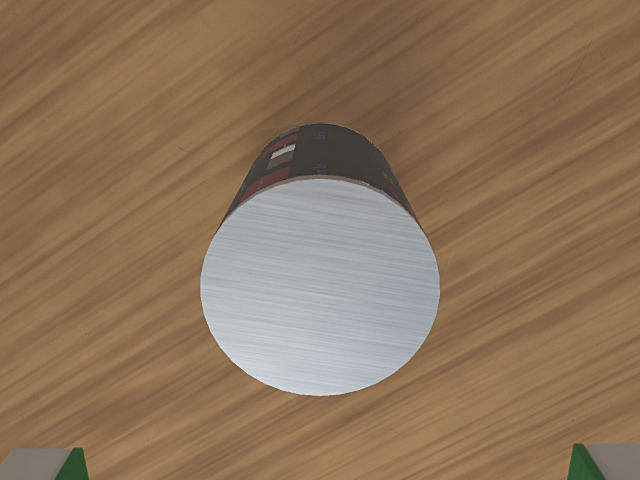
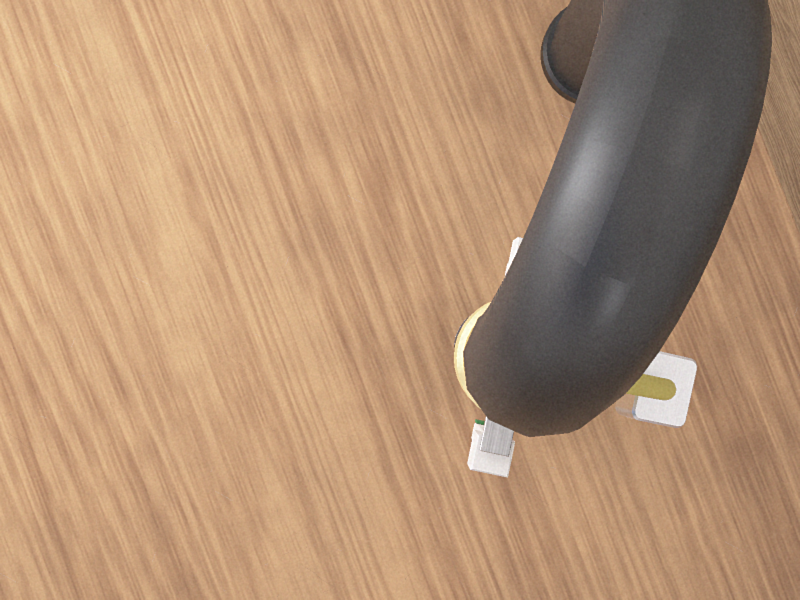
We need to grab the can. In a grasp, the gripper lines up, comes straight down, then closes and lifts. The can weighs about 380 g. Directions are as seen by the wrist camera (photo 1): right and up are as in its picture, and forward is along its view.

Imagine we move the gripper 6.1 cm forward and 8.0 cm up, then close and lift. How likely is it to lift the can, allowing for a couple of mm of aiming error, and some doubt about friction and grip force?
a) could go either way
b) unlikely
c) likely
b
